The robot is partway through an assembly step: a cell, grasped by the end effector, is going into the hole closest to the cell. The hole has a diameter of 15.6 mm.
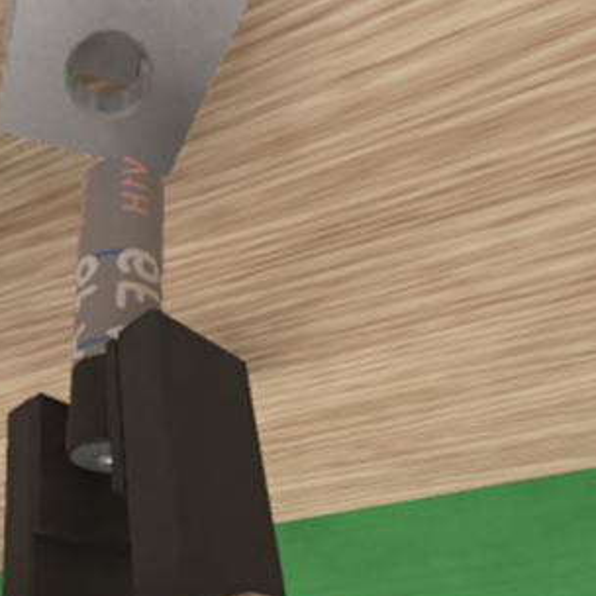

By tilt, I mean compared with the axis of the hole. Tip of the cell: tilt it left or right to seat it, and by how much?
Left by 4°
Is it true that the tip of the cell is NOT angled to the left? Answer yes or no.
yes
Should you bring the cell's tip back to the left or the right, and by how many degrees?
The left, 4°
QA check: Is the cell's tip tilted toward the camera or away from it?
The tip is tilted 8° toward the camera.
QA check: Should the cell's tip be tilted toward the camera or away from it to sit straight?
The tip should be tilted 8° away from the camera.
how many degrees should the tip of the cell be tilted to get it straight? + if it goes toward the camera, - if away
-8°
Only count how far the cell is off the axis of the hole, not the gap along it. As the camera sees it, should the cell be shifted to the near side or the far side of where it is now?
the near side
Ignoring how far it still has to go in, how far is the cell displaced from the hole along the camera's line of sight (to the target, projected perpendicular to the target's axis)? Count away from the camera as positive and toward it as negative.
+0.8 mm
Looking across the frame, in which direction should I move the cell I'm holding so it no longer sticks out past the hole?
To the left.
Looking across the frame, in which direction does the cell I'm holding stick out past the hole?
To the right.
